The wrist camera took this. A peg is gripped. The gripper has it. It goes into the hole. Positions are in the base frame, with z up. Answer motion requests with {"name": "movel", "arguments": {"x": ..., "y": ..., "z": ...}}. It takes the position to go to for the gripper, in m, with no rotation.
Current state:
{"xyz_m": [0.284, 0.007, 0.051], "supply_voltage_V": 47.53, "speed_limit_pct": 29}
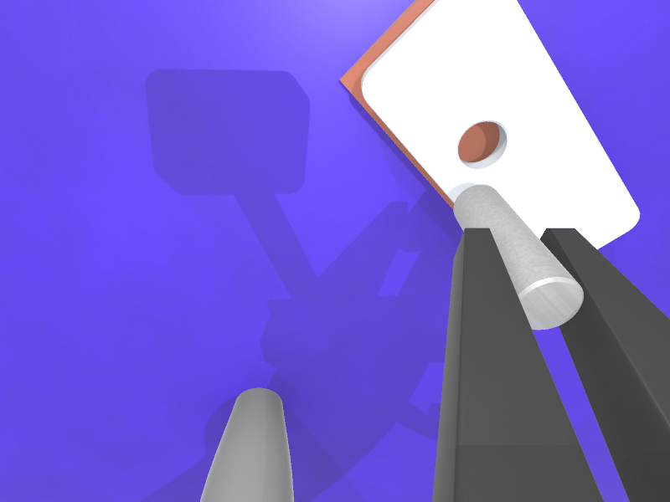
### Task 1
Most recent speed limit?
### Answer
29%
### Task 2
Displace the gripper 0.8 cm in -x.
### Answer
{"name": "movel", "arguments": {"x": 0.276, "y": 0.007, "z": 0.051}}
